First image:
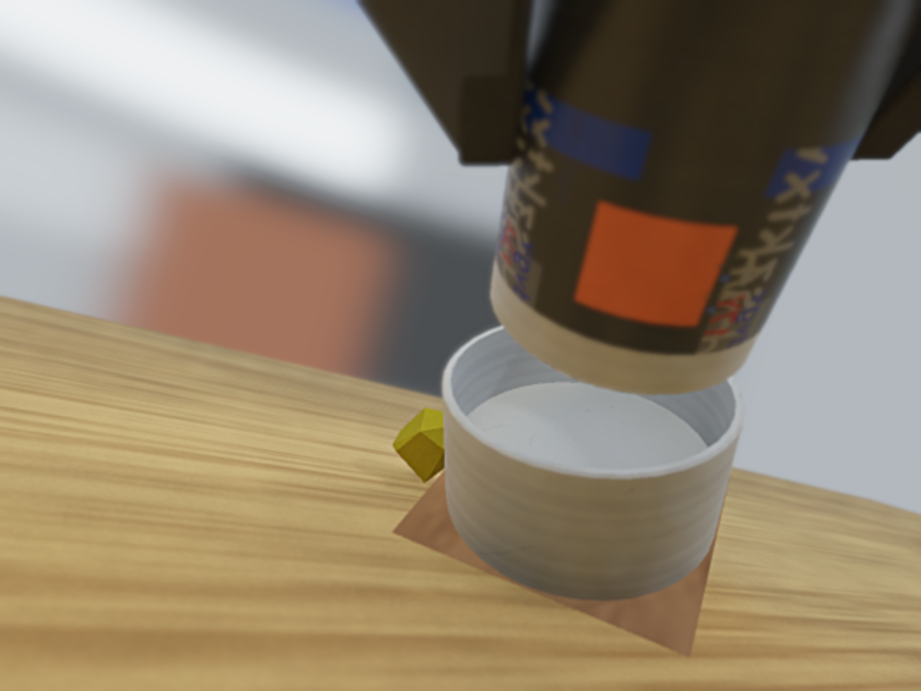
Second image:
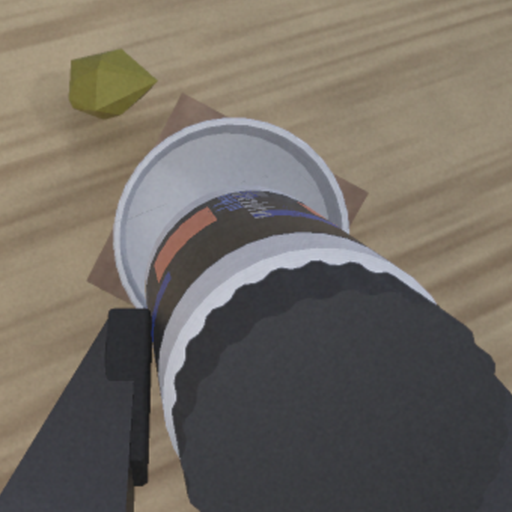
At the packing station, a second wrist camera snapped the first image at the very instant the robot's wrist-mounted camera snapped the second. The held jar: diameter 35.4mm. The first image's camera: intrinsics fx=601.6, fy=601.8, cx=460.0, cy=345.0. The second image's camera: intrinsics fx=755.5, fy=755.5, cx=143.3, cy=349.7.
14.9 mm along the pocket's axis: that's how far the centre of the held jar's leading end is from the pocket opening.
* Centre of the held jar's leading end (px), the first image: (614,316)
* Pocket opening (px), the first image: (587,378)
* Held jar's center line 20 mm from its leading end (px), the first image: (655,182)
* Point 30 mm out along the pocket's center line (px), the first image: (606,195)
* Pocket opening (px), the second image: (230,239)
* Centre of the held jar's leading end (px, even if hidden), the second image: (240,281)
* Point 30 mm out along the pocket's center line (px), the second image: (240,242)
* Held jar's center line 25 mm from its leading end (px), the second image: (267,324)
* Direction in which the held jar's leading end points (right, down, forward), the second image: [-0.04, -0.35, 0.94]
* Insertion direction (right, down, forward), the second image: [0.06, -0.16, 0.99]
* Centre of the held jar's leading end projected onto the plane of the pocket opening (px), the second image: (235,276)
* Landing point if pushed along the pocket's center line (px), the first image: (603,404)

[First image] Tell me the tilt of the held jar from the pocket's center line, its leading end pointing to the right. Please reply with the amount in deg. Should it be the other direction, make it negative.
-8

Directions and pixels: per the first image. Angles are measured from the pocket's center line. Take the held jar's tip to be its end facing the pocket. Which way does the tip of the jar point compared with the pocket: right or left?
Left

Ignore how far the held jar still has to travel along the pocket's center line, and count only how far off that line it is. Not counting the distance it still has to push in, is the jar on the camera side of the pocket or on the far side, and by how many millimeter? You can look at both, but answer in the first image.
On the camera side, 6.9 mm.

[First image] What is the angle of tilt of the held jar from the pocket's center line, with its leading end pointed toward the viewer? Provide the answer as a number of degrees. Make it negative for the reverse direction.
-9
